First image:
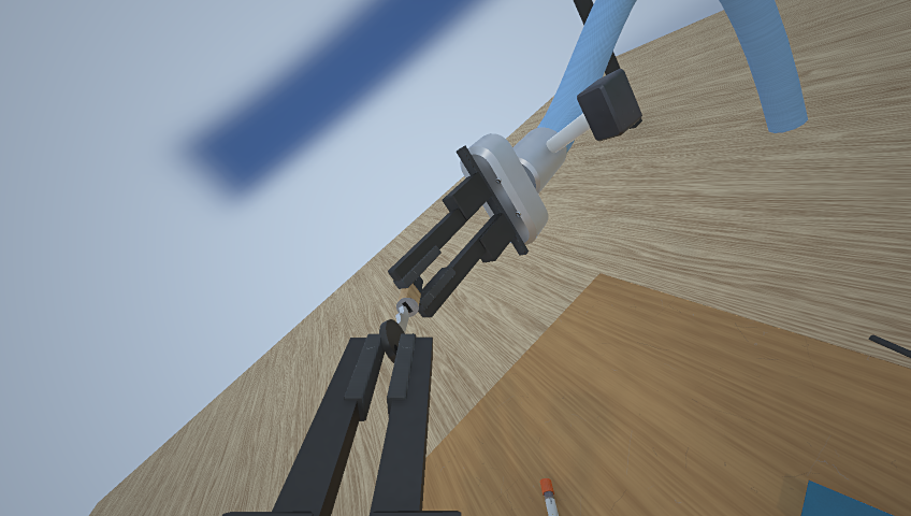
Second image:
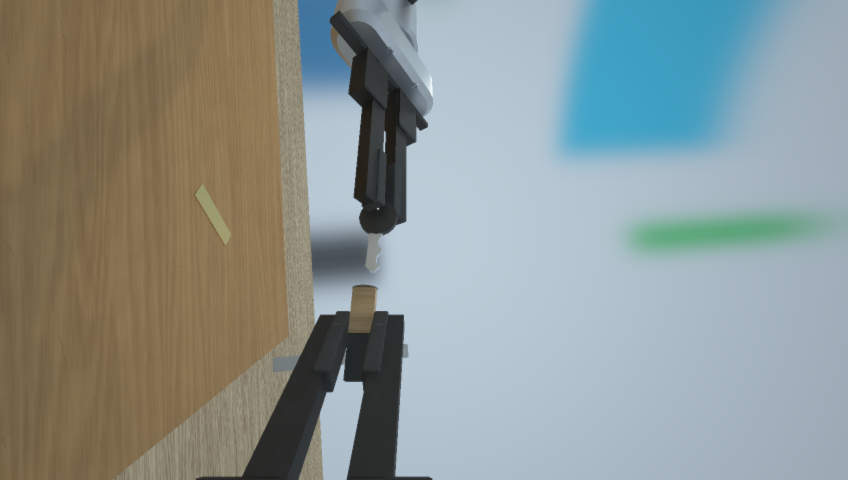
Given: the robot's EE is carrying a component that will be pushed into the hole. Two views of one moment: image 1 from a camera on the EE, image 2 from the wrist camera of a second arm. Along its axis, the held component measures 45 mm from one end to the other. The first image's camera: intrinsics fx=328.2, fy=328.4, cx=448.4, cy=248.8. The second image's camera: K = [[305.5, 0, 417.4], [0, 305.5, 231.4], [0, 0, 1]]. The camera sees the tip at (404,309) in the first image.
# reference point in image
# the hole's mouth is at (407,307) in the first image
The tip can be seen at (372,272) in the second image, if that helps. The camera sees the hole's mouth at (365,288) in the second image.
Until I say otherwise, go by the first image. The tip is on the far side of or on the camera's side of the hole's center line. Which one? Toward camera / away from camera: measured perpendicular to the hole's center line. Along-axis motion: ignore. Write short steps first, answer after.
The first image: tip at (404,309), hole at (407,307)
The second image: tip at (372,272), hole at (365,288)
Let g be the gap along the axis, d the offset away from the first image's camera, and s the offset to the right in the first image
s ≈ -1.5 mm
In the first image it looks 1.4 mm out along the axis: 0.52 g + 0.85 d + 0.01 s = 1.4
In the second image it looks 9.2 mm out along the axis: 0.96 g - 0.25 d + 0.15 s = 9.2
Solving: g = 8.8 mm, d = -3.7 mm
Answer: Camera's side
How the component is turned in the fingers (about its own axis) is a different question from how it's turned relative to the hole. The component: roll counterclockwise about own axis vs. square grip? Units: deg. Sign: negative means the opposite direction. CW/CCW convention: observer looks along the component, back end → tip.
28
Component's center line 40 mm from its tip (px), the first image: (393,349)
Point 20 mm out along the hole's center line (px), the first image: (402,325)
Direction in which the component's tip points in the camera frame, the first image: [0.01, -0.31, 0.95]
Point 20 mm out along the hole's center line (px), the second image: (368,254)
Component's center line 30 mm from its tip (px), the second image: (377,223)
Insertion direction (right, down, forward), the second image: [0.00, 0.89, -0.47]
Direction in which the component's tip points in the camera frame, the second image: [-0.04, 0.90, -0.44]
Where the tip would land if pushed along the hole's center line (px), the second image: (371,287)
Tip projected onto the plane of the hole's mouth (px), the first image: (406,301)
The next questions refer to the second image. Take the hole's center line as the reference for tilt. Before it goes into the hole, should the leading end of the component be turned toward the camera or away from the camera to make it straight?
toward
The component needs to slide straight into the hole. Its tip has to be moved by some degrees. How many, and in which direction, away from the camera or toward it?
2 degrees, toward the camera.
